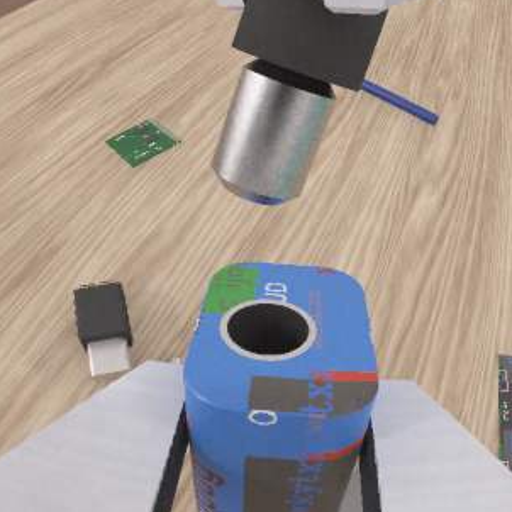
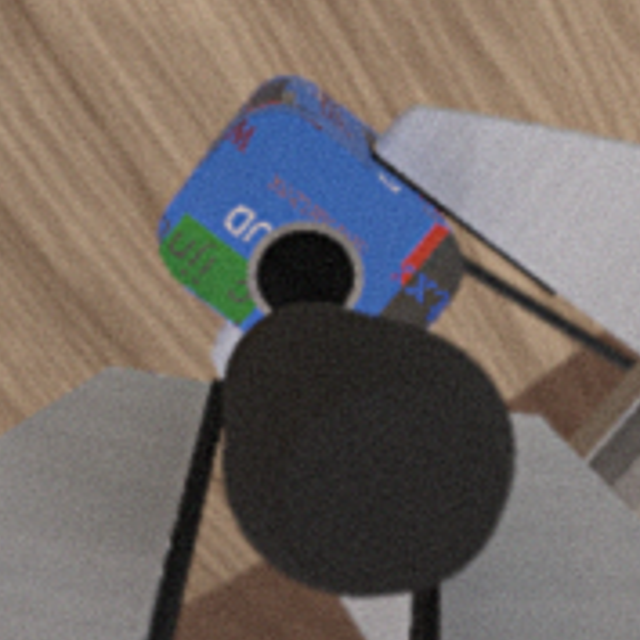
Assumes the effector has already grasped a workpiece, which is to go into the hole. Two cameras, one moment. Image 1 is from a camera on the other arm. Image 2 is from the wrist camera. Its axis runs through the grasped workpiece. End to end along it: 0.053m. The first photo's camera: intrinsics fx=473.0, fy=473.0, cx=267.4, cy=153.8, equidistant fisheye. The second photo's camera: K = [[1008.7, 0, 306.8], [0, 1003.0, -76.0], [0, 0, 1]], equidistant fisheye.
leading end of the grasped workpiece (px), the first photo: x=251, y=190
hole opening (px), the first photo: x=268, y=328
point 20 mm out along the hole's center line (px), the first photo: x=277, y=191
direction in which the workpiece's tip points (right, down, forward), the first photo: [-0.33, 0.92, 0.23]
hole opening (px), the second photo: x=305, y=276
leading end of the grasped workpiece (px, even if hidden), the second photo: x=300, y=371
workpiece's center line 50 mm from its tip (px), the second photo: x=386, y=480
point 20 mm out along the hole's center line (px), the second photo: x=302, y=336
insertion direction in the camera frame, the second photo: [0.01, 0.07, 1.00]
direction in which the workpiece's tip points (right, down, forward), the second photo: [-0.08, 0.34, 0.94]
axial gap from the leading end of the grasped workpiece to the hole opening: 20.7 mm
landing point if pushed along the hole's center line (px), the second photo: x=303, y=304
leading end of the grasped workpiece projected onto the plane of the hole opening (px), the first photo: x=246, y=335

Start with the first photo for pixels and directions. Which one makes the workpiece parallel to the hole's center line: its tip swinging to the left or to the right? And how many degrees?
right, 16°

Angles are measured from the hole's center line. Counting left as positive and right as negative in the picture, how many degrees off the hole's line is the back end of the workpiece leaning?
-16°

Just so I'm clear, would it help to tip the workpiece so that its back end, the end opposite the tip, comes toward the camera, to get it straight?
Yes

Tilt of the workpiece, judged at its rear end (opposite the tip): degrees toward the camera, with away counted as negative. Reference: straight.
-5°

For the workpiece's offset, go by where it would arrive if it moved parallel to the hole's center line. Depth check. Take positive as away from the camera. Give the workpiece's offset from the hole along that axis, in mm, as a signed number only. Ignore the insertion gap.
-1.7

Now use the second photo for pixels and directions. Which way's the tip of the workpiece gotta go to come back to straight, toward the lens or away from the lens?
Toward

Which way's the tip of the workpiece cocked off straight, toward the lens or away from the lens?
Away
